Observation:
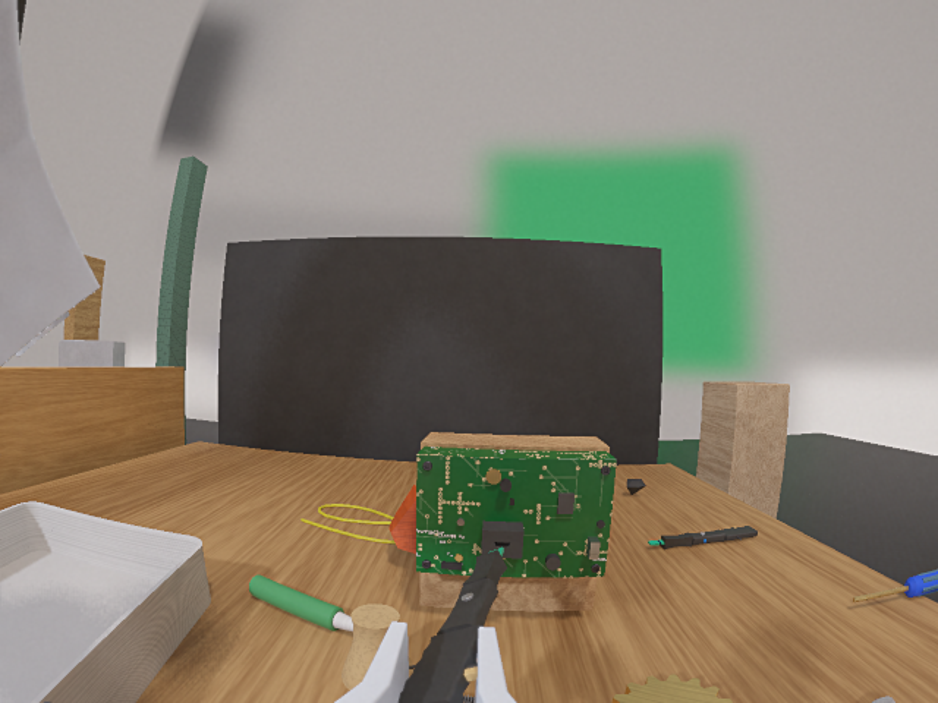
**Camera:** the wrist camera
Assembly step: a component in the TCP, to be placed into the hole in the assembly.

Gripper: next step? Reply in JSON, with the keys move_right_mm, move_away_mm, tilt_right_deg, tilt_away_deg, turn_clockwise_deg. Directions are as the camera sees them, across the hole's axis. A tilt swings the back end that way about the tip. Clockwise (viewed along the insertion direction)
{"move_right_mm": 2.5, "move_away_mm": 5.0, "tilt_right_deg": 9, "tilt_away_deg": 0, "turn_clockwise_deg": 27}
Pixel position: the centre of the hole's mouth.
(502, 544)
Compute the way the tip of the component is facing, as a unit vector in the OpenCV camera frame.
[0.22, 0.03, 0.97]
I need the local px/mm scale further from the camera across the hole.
1.9
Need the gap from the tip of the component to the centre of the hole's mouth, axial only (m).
0.0190 m
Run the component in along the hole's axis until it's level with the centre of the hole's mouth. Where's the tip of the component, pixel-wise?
(497, 535)
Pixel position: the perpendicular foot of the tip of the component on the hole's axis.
(502, 561)
